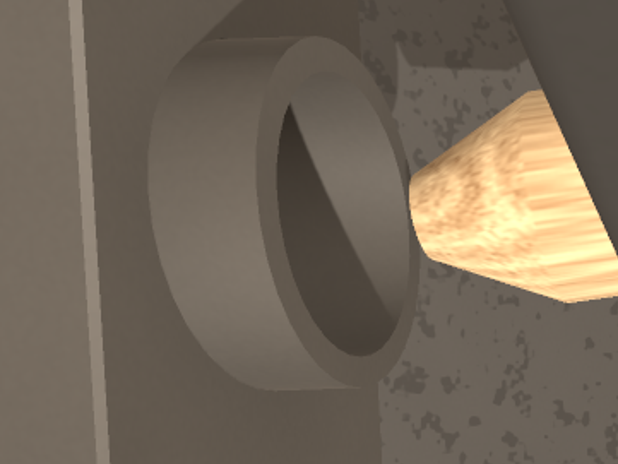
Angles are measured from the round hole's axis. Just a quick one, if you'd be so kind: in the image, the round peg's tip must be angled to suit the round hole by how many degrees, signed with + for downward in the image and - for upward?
-6°
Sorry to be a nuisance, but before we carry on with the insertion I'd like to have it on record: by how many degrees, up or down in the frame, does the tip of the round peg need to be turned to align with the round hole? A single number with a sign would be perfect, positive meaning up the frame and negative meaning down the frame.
+6°
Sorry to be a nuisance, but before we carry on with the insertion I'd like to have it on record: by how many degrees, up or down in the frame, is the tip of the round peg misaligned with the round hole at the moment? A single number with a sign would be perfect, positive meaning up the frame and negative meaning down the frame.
-6°
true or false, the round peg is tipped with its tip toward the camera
true
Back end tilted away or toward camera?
away
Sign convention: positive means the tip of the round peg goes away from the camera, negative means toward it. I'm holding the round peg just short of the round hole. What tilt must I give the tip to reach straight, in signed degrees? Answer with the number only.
3
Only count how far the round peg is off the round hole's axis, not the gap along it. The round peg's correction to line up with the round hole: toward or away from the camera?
Toward
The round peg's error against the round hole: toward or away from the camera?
Away
